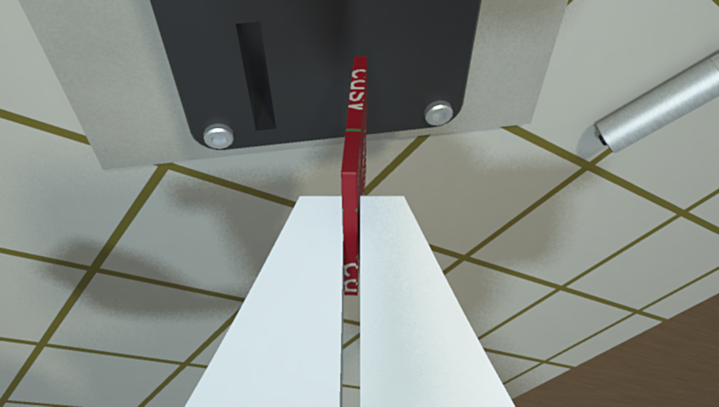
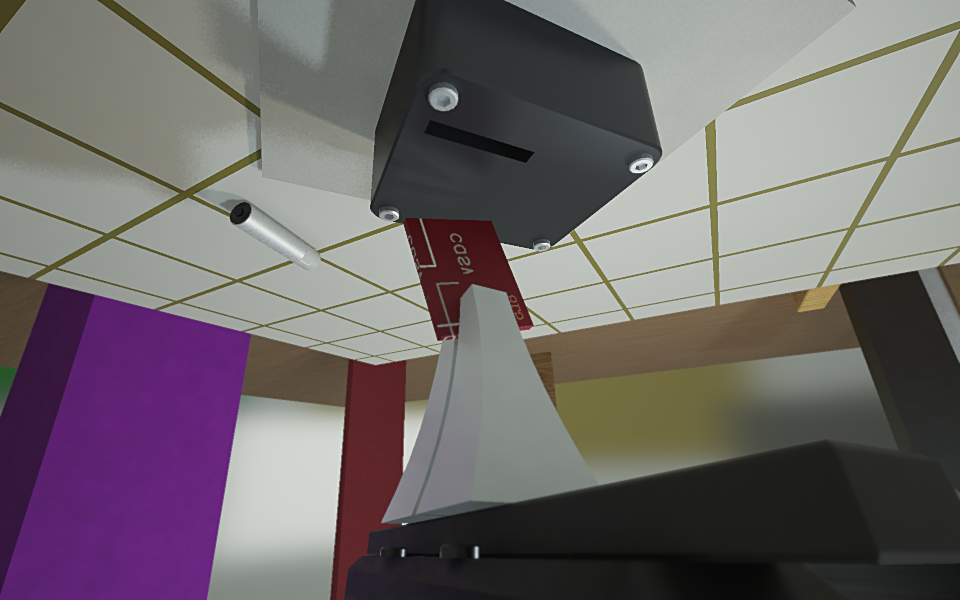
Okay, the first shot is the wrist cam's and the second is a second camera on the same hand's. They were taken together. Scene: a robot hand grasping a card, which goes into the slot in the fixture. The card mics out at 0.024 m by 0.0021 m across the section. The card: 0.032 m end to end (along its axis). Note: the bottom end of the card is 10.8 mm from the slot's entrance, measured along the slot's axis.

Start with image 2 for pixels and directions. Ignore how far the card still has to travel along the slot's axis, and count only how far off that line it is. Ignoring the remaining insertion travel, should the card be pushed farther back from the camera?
No.
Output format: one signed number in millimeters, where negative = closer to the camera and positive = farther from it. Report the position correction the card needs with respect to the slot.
-16
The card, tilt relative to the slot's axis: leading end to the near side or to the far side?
Far side
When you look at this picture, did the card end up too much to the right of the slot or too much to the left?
left
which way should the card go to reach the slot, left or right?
right
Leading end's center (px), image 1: [360, 116]
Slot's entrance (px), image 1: [257, 80]
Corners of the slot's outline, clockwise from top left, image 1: [235, 23], [260, 21], [276, 128], [255, 130]
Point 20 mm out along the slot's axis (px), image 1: [263, 161]
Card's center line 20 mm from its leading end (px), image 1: [354, 186]
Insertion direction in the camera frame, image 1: [-0.15, -0.79, 0.60]
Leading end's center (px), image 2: [449, 221]
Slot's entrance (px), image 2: [481, 143]
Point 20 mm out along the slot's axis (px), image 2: [485, 218]
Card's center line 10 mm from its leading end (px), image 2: [460, 253]
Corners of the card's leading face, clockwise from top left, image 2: [405, 217], [491, 220], [487, 225], [402, 223]
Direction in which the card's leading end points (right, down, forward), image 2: [-0.30, -0.86, 0.42]
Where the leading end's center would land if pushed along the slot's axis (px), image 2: [448, 186]
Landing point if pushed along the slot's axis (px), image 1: [352, 76]
